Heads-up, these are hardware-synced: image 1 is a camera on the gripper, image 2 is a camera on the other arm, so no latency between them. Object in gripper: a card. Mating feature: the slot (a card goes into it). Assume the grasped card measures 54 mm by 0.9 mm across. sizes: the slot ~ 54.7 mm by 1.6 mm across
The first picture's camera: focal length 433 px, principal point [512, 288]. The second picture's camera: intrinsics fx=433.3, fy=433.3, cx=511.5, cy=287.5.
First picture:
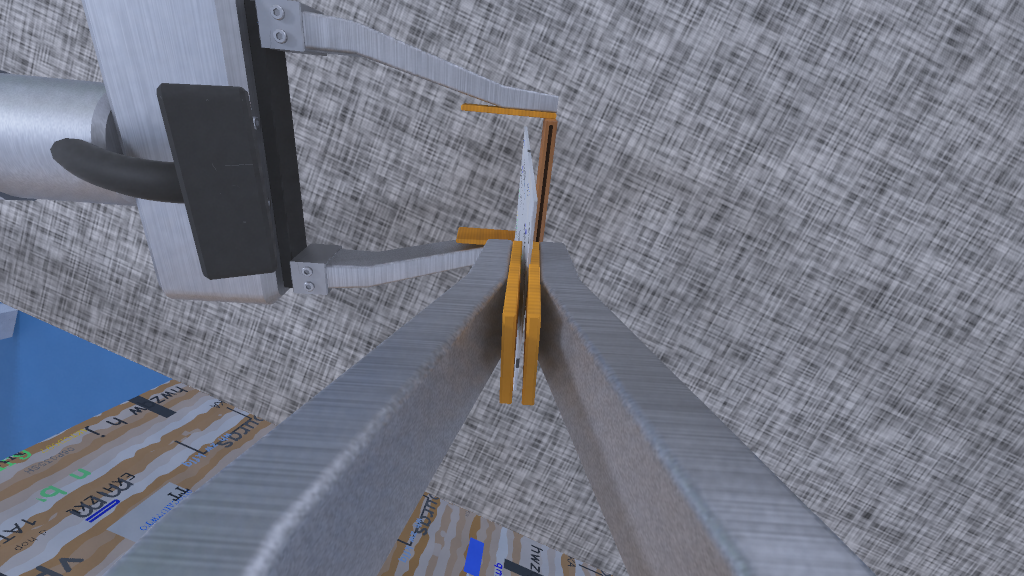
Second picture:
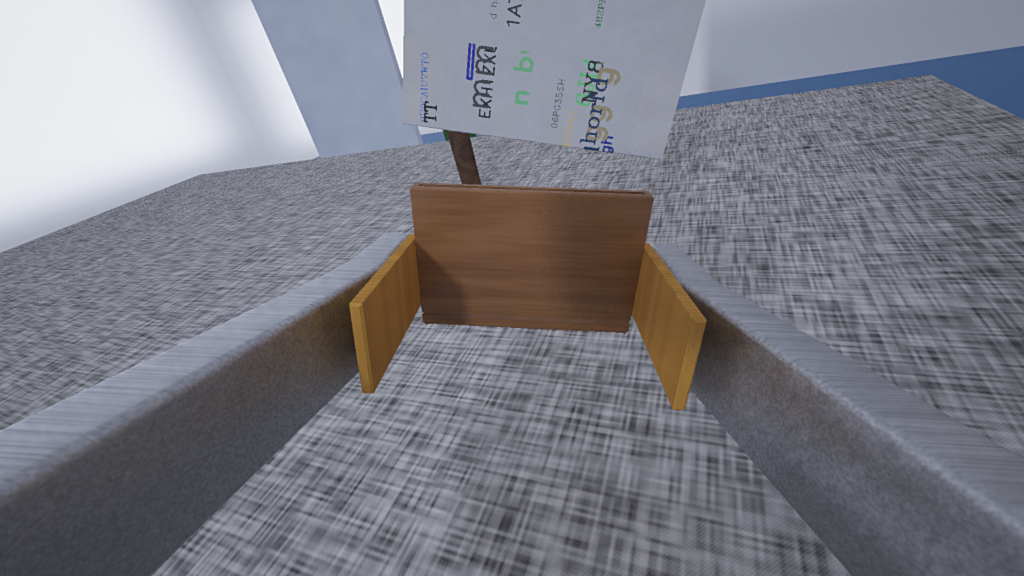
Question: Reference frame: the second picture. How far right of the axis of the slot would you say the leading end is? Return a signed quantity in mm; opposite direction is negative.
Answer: 0.0

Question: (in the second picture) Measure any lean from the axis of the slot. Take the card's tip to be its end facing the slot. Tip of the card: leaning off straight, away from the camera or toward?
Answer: Toward

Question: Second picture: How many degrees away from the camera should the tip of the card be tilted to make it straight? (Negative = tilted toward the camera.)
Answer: 3°
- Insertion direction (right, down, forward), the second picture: [-0.02, 0.87, 0.50]
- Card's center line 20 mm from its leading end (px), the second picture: [548, 30]

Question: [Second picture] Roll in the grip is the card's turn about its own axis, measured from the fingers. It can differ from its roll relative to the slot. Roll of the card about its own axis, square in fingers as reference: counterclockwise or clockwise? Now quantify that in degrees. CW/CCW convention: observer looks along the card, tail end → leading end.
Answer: Clockwise, 2 degrees
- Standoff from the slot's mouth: 13.1 mm
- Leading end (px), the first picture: [519, 195]
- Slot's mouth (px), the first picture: [543, 191]

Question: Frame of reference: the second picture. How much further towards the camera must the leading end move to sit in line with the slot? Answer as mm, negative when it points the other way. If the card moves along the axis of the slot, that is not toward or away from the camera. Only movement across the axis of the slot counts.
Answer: -10.1

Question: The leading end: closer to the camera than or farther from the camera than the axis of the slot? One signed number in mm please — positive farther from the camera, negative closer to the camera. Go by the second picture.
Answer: -10.1
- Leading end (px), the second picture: [532, 141]
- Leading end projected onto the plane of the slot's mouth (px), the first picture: [520, 188]

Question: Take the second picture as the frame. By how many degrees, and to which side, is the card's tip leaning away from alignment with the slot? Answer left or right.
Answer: 6 degrees, left

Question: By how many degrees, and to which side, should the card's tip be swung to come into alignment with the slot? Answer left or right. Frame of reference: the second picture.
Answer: 6 degrees, right
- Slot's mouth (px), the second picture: [530, 189]
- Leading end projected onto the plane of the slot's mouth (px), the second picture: [530, 202]
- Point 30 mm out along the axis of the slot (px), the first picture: [544, 207]
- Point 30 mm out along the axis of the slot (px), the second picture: [537, 47]
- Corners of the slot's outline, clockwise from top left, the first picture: [549, 126], [552, 127], [538, 248], [535, 247]

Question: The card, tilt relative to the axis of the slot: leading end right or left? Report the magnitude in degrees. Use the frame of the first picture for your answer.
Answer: Left, 2 degrees

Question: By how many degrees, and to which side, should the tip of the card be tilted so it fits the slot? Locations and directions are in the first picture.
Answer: 2° to the right

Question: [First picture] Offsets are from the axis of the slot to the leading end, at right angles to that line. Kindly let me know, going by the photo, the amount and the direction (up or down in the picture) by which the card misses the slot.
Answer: Up, 0.9 mm

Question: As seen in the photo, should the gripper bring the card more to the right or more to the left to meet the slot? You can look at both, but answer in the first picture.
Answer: It should bring it more to the right.

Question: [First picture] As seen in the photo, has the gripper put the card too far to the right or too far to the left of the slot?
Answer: It has put it too far to the left.
